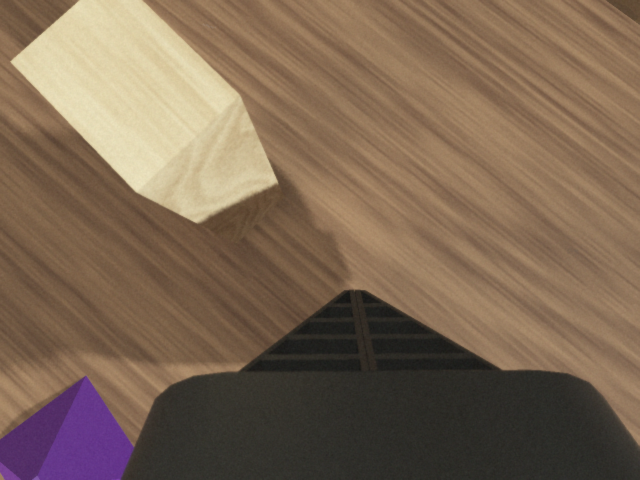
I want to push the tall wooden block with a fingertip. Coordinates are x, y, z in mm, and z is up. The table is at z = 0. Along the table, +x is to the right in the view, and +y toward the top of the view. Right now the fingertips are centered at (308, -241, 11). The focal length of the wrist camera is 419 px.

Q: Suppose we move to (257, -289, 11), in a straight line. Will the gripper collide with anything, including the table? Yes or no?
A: No

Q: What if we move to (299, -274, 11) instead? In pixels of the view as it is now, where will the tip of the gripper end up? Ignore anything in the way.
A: (327, 403)
